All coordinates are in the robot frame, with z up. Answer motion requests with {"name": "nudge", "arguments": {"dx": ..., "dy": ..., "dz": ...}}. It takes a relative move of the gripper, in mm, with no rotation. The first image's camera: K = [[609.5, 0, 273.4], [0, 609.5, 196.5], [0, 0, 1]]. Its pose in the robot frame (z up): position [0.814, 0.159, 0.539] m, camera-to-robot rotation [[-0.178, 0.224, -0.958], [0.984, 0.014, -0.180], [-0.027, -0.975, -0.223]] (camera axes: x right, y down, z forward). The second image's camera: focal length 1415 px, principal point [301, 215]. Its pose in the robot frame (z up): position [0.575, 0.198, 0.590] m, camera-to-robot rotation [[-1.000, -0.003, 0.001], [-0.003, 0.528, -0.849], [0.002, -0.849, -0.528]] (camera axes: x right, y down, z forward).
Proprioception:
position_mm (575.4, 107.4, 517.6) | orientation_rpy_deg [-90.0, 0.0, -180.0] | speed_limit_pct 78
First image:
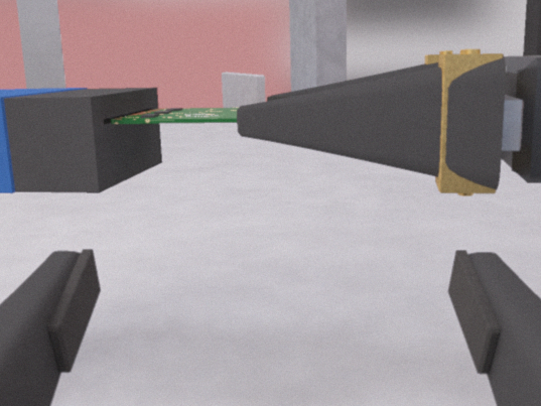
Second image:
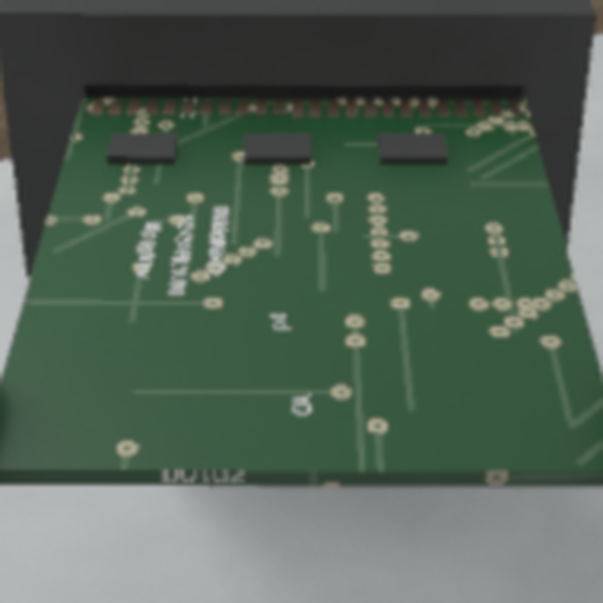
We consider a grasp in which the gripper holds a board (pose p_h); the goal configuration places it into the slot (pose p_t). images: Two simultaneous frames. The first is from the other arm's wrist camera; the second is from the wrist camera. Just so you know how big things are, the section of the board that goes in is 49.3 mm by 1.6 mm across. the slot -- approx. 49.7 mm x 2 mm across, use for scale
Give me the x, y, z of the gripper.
(575.4, 107.4, 517.6)
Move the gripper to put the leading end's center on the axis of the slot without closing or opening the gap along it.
{"name": "nudge", "arguments": {"dx": 0.0, "dy": 0.0, "dz": 0.0}}
